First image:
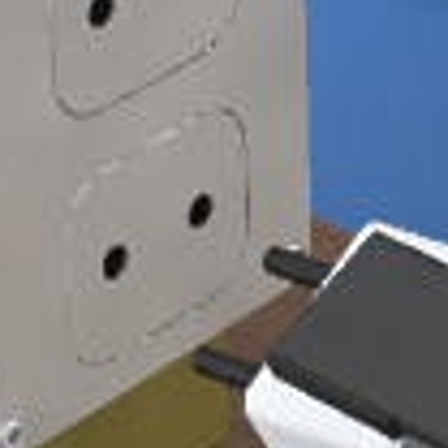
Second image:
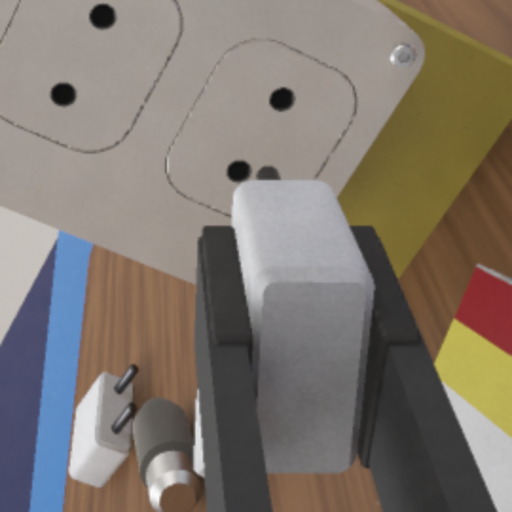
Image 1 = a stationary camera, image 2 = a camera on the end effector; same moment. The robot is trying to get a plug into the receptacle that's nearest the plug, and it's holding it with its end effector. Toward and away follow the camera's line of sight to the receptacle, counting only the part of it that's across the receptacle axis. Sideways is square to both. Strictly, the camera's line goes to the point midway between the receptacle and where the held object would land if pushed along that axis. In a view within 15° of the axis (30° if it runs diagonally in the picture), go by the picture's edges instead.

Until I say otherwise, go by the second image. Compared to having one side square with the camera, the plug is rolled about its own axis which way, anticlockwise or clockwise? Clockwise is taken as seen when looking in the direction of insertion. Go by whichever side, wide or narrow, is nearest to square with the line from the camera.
clockwise
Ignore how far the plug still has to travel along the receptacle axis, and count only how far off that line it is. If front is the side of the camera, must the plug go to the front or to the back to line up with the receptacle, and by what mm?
To the front, 6 mm.
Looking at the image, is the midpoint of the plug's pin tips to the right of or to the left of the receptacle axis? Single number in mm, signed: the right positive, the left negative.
-5
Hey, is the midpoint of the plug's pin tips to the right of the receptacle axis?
no
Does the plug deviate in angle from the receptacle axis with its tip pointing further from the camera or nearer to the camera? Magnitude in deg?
further, 2.8°
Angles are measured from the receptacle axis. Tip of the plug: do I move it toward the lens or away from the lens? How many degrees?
Toward the lens, 2.8°
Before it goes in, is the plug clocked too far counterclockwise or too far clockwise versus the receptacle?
counterclockwise
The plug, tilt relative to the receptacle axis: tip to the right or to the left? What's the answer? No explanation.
right
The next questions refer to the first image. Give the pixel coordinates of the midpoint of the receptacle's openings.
(158, 236)
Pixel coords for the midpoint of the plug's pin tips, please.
(234, 308)
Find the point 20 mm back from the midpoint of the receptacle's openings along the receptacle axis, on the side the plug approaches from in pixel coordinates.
(259, 279)
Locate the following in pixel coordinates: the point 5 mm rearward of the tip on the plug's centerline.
(260, 317)
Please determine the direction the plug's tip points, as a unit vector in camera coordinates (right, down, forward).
[-0.76, -0.24, 0.60]
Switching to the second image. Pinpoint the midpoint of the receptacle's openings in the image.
(260, 136)
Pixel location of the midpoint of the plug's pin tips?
(265, 219)
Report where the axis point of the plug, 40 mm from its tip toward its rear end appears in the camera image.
(302, 361)
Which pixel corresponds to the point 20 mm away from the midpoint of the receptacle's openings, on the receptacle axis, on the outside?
(279, 182)
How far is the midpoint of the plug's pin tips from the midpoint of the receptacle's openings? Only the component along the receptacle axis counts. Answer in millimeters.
22 mm
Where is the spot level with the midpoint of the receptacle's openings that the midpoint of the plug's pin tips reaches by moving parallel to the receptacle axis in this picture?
(246, 165)
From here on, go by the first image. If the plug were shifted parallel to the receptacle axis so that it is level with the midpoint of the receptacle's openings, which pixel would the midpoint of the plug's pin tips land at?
(124, 261)
